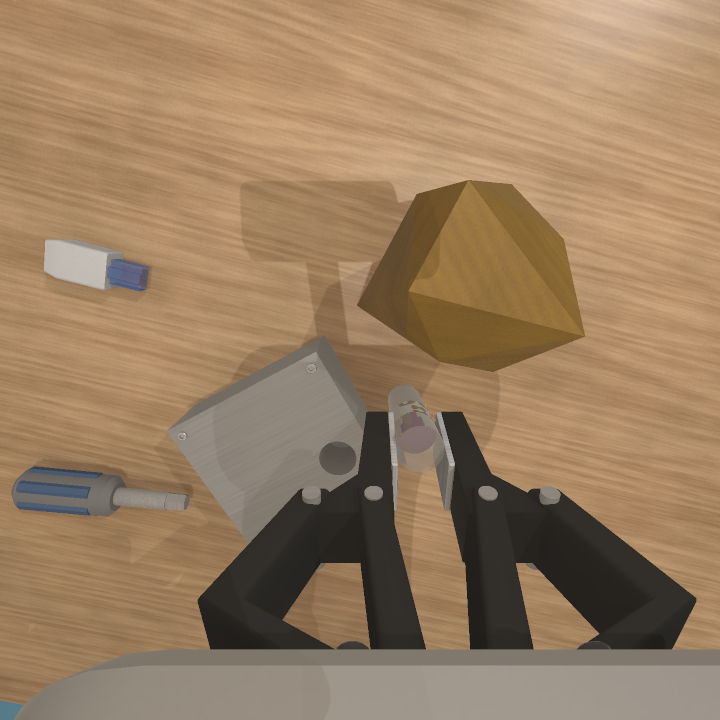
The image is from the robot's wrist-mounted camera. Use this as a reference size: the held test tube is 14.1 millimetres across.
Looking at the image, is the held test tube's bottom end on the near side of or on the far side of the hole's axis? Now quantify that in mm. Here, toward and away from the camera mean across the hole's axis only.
33 mm to the near side
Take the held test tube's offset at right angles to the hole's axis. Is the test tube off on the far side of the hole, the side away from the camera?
No
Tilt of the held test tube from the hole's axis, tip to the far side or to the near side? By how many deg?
8° to the far side
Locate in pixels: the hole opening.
(337,458)
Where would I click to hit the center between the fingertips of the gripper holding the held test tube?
(413,433)
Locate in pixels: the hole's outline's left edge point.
(319,458)
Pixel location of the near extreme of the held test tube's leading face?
(404,385)
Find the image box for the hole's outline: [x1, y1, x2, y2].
[319, 441, 356, 475]
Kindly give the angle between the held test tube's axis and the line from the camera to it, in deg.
14
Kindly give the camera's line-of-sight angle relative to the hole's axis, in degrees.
29
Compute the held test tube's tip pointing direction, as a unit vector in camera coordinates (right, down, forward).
[0.00, -0.14, 0.99]
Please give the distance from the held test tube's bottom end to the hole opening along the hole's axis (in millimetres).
7
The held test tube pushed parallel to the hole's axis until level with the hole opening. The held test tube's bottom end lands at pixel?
(402,394)
